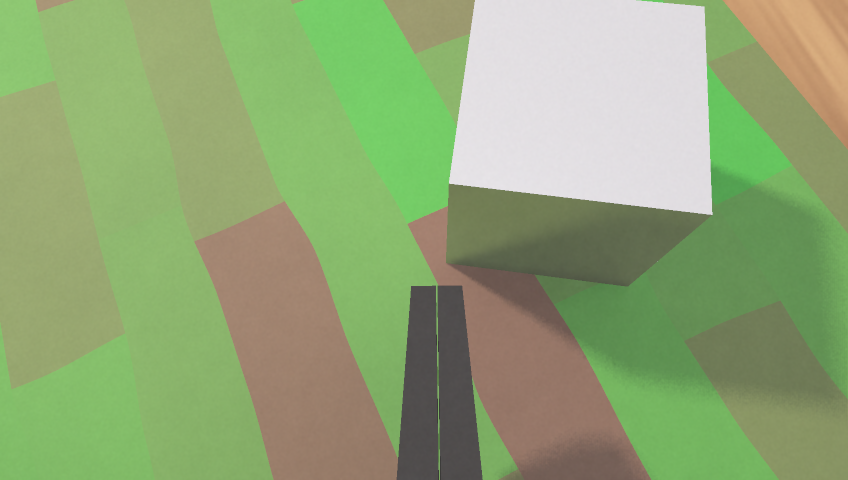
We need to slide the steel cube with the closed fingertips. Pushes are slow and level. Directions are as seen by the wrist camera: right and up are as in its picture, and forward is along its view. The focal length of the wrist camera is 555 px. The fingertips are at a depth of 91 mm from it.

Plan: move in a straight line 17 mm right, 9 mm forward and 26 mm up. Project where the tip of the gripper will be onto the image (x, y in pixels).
(530, 194)

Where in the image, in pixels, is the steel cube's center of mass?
(559, 150)

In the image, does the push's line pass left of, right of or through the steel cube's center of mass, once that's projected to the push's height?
Through it

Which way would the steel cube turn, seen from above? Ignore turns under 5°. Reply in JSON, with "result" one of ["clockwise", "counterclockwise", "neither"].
{"result": "neither"}

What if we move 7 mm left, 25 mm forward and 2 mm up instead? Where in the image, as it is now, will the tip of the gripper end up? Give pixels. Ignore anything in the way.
(402, 314)

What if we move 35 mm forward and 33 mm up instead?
(433, 171)
